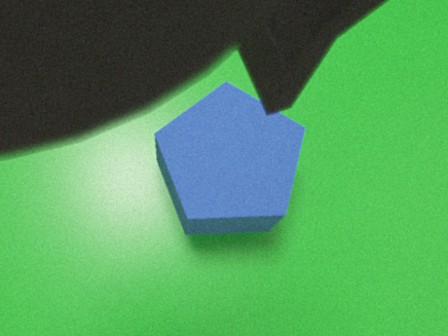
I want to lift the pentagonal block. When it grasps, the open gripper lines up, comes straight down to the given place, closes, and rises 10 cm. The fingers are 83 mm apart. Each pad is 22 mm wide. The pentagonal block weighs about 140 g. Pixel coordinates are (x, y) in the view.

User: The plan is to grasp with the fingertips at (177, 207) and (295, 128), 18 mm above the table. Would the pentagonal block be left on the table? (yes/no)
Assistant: yes
